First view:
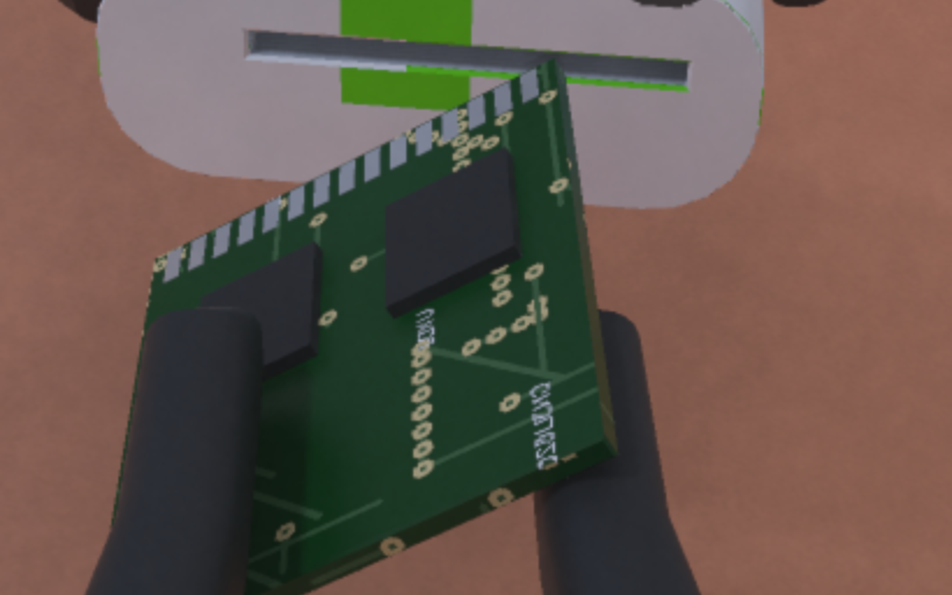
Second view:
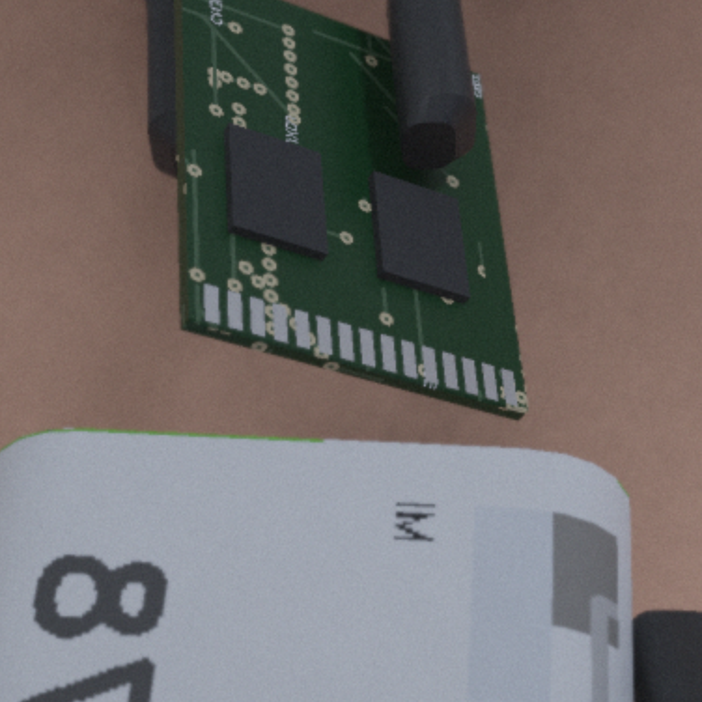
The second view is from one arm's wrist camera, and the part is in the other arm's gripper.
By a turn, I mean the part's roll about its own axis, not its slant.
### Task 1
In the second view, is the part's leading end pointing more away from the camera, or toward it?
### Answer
toward
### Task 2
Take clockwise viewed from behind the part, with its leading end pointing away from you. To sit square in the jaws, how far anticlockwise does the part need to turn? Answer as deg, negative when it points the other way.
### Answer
-31
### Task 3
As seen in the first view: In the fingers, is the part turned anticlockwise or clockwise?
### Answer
anticlockwise
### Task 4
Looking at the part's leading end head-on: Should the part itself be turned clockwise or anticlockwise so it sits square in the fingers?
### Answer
anticlockwise
